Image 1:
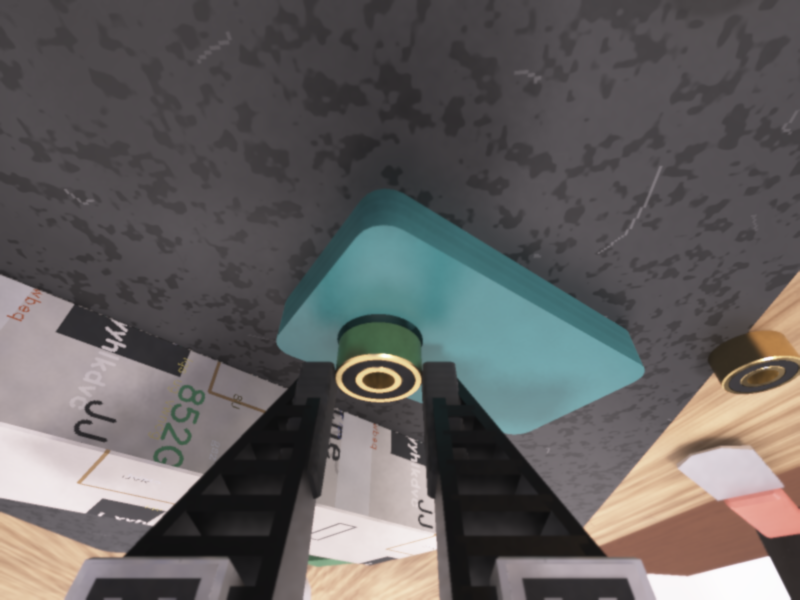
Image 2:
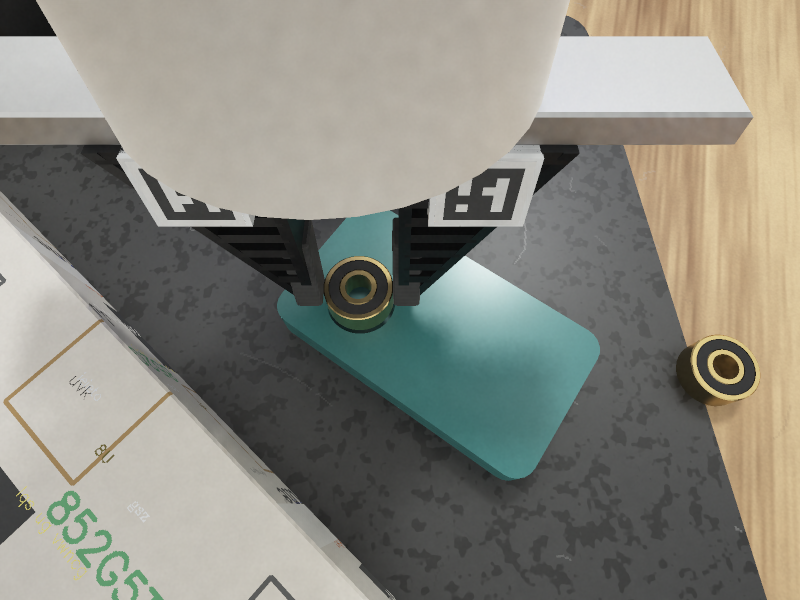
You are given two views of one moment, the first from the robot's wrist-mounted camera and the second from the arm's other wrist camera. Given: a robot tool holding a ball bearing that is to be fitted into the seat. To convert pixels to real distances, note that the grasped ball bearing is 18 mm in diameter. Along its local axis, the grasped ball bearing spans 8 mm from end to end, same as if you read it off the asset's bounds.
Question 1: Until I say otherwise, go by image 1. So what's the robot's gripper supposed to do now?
It's lined up and straight, so push it straight in.

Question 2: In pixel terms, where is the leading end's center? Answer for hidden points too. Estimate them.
(379, 348)

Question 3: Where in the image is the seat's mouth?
(380, 341)

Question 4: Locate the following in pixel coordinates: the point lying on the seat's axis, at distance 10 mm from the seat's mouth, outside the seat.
(378, 380)

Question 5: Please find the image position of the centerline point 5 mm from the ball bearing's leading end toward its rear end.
(379, 367)

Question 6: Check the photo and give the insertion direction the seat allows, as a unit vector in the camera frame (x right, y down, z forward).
[0.00, -0.75, 0.66]

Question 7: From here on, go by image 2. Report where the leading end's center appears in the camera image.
(360, 298)

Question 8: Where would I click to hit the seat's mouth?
(361, 300)

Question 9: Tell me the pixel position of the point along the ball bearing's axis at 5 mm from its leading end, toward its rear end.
(359, 291)

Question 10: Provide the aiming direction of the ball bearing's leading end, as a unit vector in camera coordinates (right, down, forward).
[0.00, 0.38, 0.93]

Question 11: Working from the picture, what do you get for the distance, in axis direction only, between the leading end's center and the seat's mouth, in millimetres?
1.8 mm

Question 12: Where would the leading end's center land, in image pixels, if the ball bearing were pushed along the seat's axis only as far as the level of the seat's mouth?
(361, 301)

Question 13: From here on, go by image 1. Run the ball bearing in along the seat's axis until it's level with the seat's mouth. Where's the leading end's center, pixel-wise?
(380, 341)
